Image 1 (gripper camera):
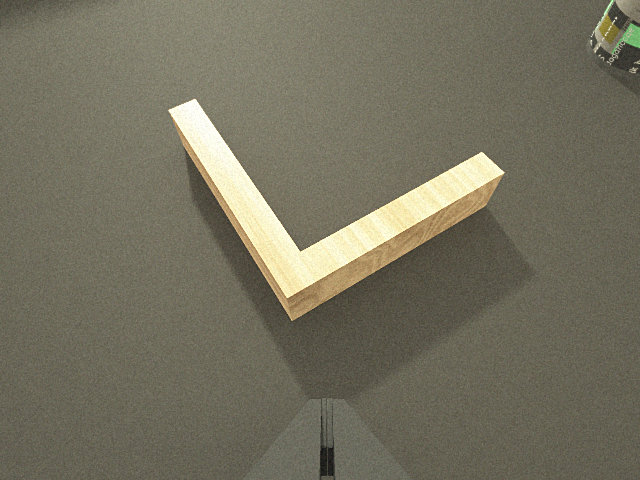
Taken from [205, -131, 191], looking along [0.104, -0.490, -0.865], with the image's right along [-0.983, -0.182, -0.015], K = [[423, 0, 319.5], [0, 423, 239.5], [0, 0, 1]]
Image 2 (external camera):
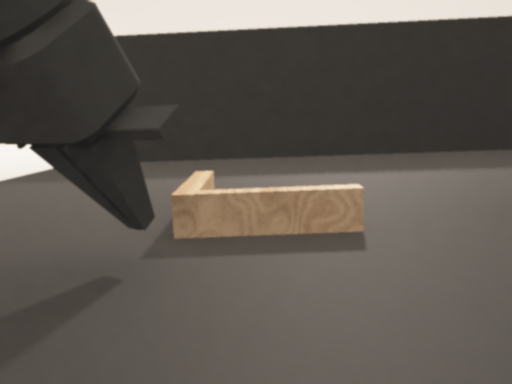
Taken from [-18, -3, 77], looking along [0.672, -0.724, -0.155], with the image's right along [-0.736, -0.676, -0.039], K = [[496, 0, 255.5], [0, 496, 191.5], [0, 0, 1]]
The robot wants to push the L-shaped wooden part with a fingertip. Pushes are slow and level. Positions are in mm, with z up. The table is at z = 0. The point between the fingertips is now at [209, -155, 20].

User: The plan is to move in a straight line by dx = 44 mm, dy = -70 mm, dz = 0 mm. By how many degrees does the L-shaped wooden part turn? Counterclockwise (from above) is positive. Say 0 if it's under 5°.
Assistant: -21

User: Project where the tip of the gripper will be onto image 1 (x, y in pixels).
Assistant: [261, 236]

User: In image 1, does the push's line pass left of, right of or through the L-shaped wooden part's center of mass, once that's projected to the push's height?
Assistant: Left of it

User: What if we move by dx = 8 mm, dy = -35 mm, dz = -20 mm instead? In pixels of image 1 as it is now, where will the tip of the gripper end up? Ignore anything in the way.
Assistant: [323, 333]

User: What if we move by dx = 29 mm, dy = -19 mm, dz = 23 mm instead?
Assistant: [256, 328]
